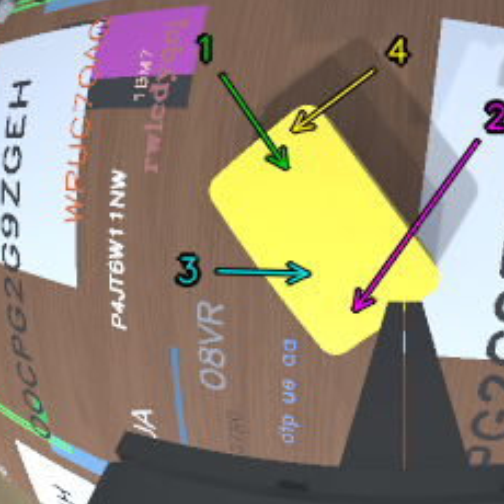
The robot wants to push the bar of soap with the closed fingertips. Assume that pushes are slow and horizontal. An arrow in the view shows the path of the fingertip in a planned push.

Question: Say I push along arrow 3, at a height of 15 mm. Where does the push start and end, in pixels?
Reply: From (217, 271) to (306, 273)

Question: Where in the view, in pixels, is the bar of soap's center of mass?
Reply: (325, 230)

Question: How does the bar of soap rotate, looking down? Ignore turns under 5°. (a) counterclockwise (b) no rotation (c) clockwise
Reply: a
